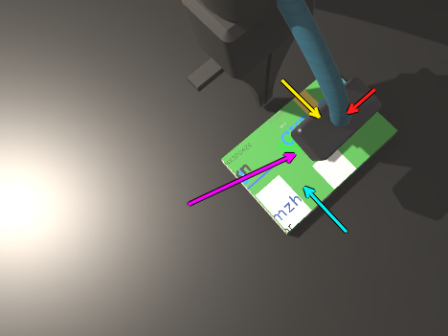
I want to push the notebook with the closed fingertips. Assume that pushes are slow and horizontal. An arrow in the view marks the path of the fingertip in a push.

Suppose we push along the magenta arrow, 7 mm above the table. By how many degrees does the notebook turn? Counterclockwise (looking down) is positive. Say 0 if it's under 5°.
0
